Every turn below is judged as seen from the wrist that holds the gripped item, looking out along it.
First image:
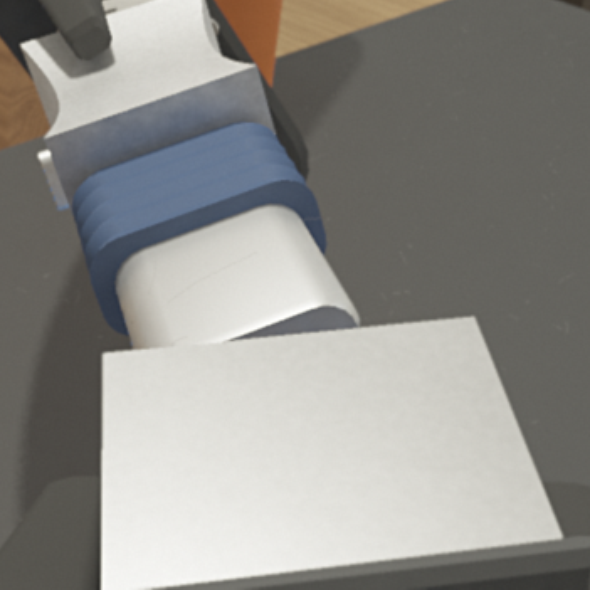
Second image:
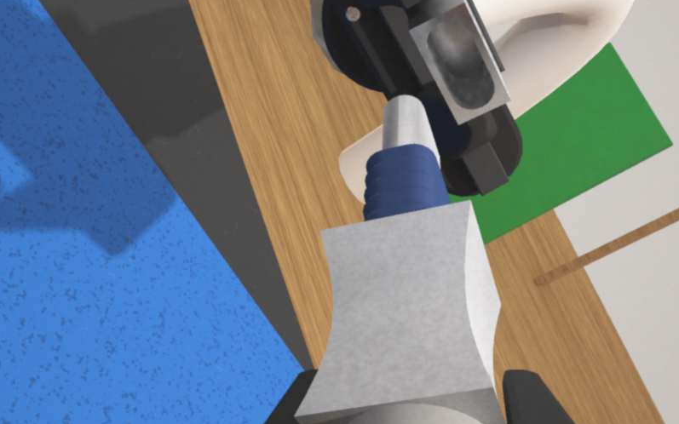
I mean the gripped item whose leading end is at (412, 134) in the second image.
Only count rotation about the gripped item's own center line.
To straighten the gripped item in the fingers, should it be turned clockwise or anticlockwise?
Clockwise
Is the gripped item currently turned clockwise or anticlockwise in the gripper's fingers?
Anticlockwise
